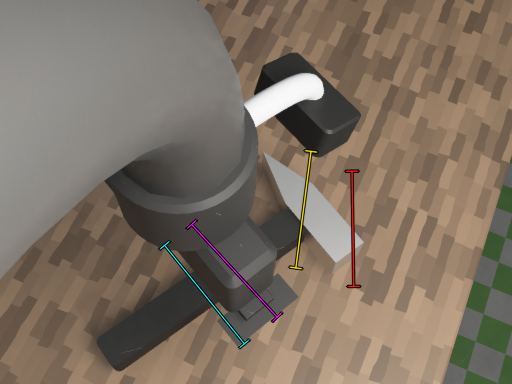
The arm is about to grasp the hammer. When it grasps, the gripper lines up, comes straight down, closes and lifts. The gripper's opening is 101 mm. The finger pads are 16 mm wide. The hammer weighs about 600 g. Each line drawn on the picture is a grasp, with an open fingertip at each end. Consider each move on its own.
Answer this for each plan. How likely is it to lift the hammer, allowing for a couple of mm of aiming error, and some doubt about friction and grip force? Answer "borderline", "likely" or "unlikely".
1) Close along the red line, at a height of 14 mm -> unlikely
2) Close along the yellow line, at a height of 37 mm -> unlikely
